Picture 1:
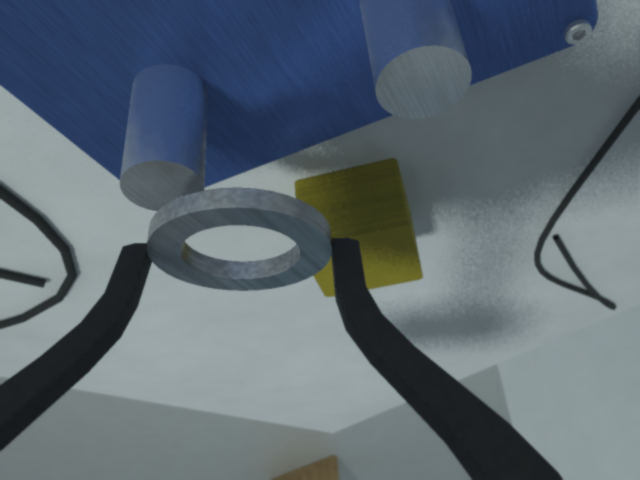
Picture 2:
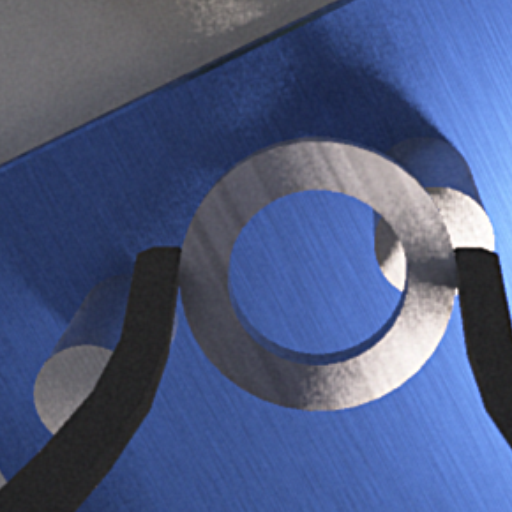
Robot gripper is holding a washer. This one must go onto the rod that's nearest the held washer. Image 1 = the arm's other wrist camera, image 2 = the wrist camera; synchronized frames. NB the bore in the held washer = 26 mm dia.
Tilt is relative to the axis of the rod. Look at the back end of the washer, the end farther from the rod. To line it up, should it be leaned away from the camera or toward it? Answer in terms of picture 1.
Toward it
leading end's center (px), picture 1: [241, 235]
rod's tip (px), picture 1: [162, 187]
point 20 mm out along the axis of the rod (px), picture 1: [156, 261]
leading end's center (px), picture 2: [317, 269]
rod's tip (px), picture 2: [433, 243]
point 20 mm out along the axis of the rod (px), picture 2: [443, 293]
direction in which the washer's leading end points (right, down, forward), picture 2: [0.00, -0.13, 0.99]
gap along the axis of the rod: 14.0 mm
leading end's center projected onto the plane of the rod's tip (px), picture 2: [321, 236]
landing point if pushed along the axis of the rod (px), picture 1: [241, 186]
